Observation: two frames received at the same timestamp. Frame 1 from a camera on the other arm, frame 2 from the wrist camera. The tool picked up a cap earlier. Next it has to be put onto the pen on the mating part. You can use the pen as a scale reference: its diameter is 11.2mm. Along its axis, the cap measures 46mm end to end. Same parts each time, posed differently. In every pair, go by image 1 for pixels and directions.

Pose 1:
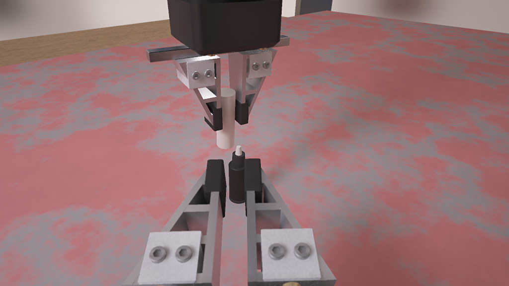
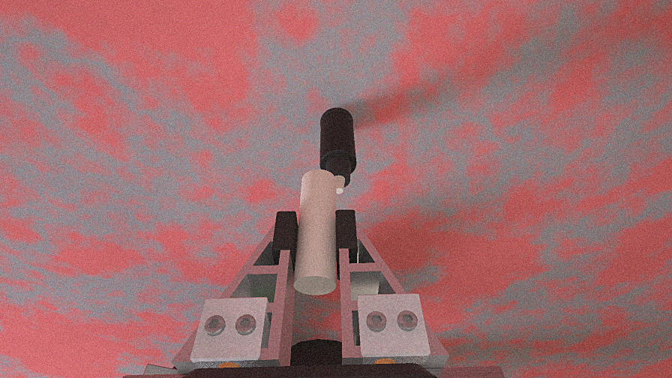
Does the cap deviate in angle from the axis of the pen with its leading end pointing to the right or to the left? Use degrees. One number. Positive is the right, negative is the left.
-2
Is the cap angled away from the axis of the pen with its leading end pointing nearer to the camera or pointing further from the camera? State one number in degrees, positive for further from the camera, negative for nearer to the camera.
6
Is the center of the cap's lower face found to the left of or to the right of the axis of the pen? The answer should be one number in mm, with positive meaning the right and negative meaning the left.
-10
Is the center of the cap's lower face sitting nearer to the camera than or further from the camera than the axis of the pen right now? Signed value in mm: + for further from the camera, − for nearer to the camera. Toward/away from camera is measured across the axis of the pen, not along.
3
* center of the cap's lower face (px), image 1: (225, 144)

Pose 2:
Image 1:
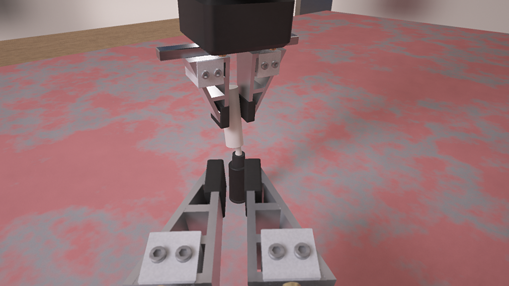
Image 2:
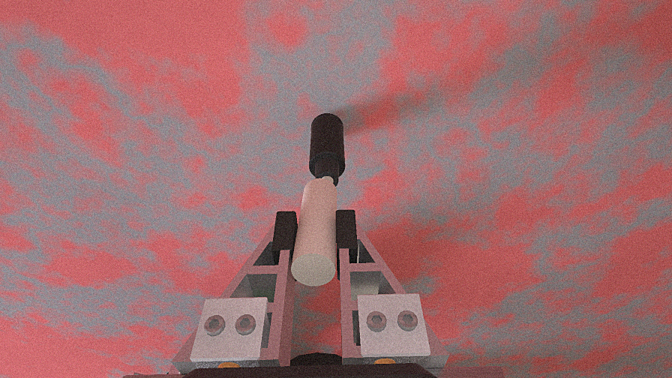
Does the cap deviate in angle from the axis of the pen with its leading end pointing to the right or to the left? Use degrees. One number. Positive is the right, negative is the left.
5
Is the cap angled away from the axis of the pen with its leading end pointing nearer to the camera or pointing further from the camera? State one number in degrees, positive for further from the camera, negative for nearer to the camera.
-7
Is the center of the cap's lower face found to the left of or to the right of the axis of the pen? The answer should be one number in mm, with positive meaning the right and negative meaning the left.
-3
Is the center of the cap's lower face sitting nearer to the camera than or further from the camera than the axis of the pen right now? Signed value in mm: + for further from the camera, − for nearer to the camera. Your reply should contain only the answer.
0
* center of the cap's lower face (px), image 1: (234, 144)

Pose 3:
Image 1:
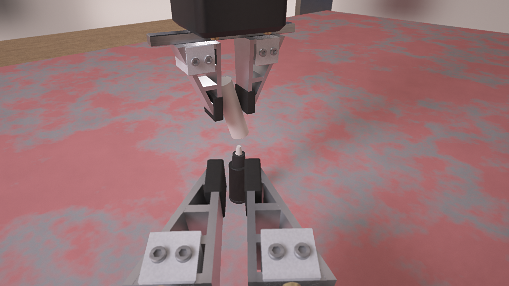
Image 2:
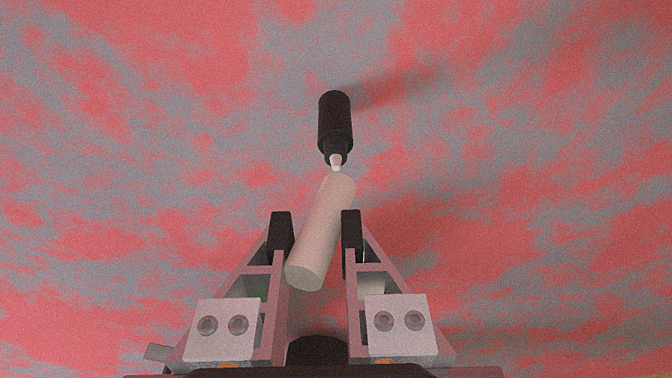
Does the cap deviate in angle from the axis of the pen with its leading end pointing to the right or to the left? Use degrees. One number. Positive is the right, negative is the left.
16
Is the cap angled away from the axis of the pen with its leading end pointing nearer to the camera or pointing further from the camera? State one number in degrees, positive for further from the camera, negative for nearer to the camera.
7
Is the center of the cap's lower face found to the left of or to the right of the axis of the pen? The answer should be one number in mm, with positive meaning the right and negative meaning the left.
1
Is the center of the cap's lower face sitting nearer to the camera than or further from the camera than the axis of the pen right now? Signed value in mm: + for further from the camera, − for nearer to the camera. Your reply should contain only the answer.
1
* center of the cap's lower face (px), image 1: (240, 133)

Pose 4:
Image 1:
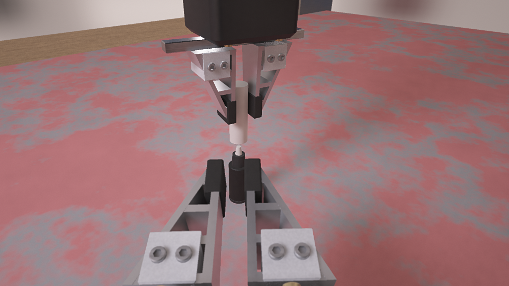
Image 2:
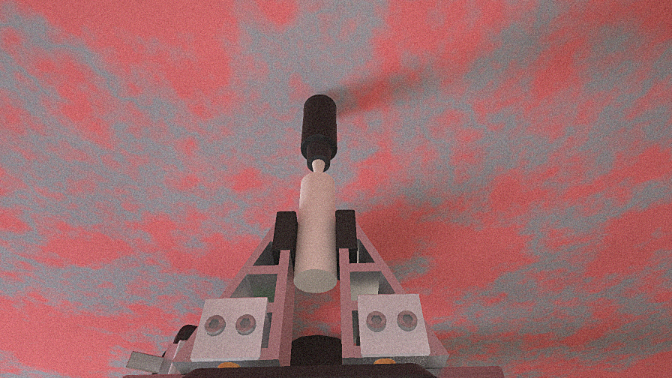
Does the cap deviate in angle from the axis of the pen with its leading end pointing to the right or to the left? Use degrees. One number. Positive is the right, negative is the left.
0
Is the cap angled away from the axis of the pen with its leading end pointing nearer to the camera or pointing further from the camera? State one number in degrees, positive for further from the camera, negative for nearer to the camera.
0
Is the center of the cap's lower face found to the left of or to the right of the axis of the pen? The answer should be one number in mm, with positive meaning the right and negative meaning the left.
0
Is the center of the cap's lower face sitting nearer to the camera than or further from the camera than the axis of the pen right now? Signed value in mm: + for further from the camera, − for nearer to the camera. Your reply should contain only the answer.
0
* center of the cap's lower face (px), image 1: (238, 140)

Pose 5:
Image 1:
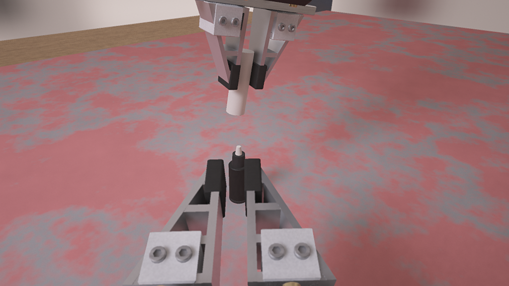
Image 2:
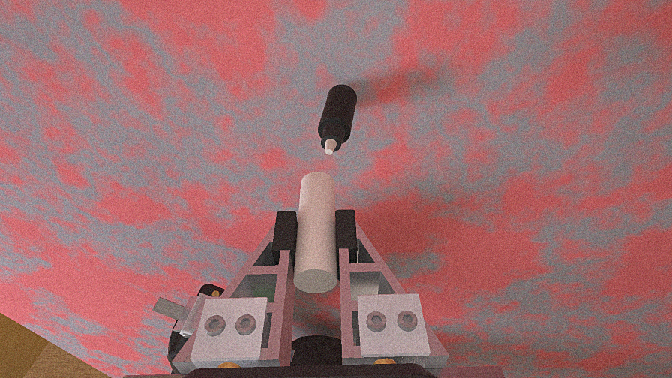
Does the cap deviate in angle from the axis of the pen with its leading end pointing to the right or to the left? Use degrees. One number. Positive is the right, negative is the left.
-8
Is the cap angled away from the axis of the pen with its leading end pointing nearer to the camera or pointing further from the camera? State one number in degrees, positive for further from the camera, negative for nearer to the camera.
-3
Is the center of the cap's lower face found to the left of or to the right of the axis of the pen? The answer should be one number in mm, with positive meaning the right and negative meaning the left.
-2
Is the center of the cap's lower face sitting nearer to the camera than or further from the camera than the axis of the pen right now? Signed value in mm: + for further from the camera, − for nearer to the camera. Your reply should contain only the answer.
4
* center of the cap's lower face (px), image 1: (235, 112)
